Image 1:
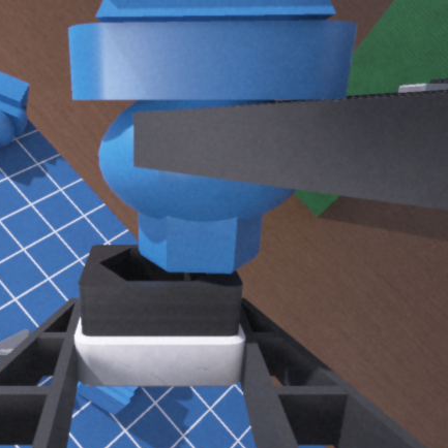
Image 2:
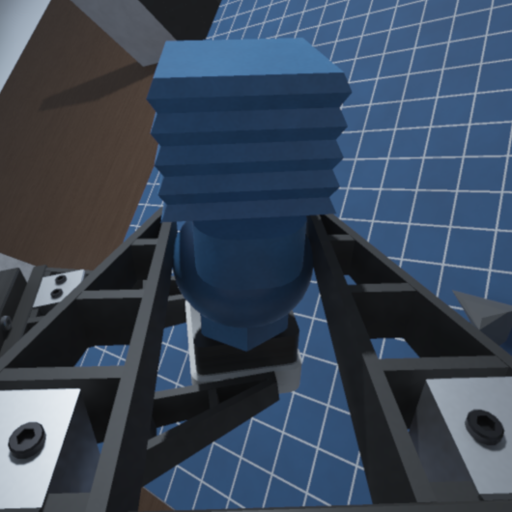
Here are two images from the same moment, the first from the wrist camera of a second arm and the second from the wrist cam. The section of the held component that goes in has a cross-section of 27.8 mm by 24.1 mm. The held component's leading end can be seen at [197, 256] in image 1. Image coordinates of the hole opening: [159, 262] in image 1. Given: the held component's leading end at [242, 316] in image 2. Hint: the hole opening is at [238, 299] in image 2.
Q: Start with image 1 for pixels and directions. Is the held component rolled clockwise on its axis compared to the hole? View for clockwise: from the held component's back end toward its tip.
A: yes
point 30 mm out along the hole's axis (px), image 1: [160, 126]
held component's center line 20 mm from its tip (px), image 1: [202, 167]
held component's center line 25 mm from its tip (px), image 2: [242, 247]
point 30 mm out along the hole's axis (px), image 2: [238, 218]
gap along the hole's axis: 1.8 mm
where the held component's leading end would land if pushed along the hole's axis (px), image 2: [242, 320]
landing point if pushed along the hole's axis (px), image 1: [197, 263]
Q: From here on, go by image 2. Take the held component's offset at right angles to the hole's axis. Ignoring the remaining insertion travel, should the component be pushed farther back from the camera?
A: Yes.
